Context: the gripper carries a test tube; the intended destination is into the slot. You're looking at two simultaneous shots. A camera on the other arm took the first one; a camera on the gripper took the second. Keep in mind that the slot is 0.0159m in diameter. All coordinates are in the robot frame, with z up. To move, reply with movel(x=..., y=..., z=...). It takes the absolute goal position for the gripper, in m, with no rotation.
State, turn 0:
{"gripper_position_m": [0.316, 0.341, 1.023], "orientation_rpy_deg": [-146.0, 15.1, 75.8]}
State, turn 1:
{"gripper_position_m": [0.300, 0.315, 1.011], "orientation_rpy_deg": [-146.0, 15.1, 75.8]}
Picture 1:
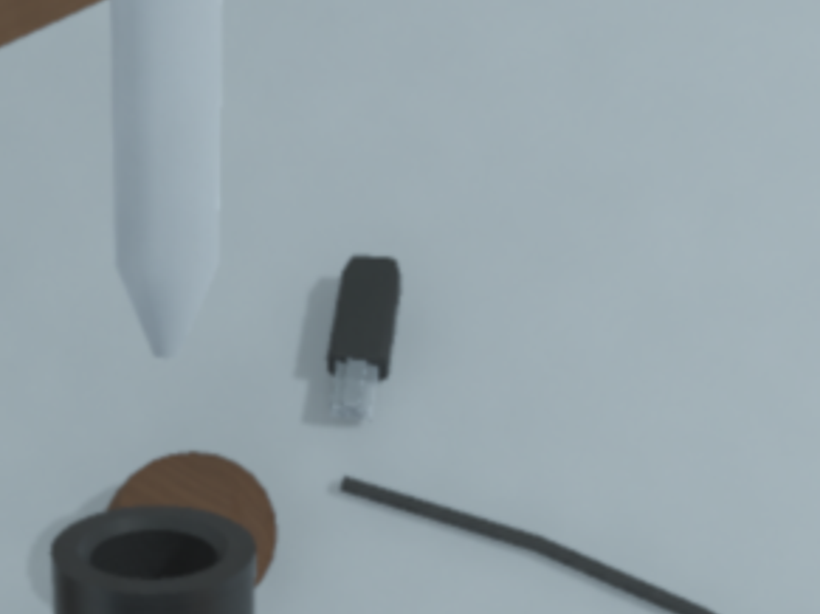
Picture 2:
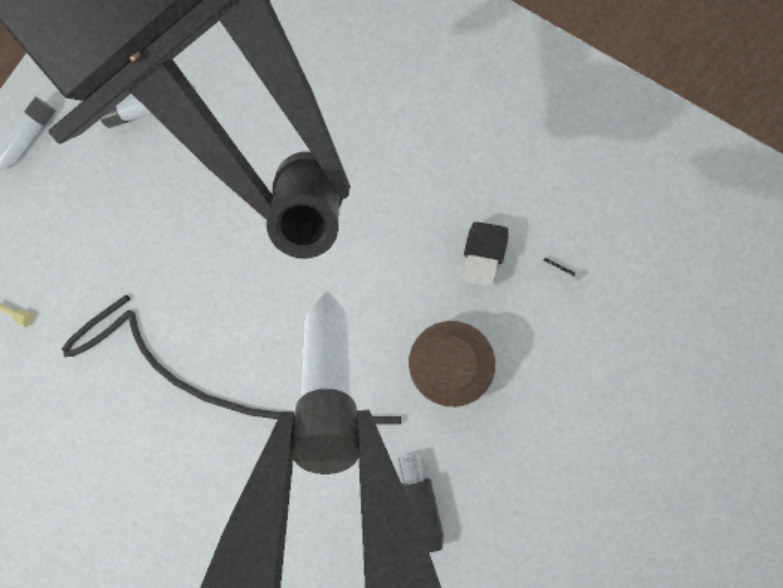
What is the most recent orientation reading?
[-146.0, 15.1, 75.8]
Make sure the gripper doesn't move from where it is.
movel(x=0.300, y=0.315, z=1.011)
